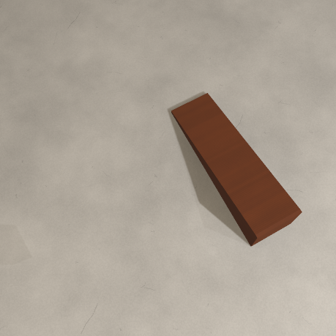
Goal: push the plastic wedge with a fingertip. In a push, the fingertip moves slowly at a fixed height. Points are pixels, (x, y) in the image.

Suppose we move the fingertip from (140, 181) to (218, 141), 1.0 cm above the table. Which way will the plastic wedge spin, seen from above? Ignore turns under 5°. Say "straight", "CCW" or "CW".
CW
